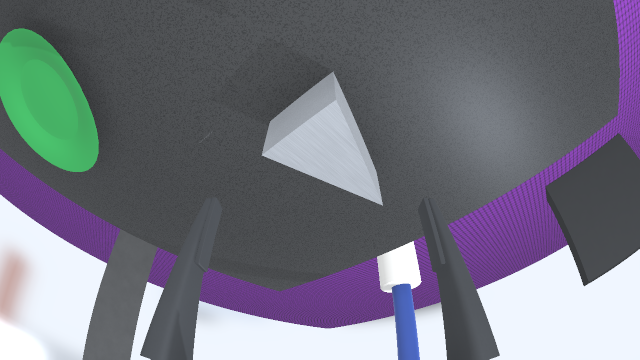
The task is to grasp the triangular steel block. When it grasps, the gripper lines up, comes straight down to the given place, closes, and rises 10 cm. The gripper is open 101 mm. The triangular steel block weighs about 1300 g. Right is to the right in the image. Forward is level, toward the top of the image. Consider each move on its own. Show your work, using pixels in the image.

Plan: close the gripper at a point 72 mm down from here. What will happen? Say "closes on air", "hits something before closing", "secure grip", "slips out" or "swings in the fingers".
Open fingertips: (247, 119) and (392, 119)
Their height above the table: 35 mm
Way in: clear.
The fingers overlap it by 8 mm from their tips.
They meet a corner or a slope.
That's too steep for friction to hold.
Answer: slips out

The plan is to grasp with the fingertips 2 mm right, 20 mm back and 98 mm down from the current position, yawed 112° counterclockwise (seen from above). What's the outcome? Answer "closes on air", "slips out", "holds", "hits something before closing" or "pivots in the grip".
Open fingertips: (296, 67) and (342, 162)
Their height above the table: 9 mm
Way in: a finger hits the triangular steel block at (347, 190).
Answer: hits something before closing

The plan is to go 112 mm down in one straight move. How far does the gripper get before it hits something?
Path of the gripper's tip: (320, 204) to (320, 90)
Height above the table: 107 mm to -5 mm
After 108 mm, a finger hits the table at (382, 99).
Answer: About 108 mm
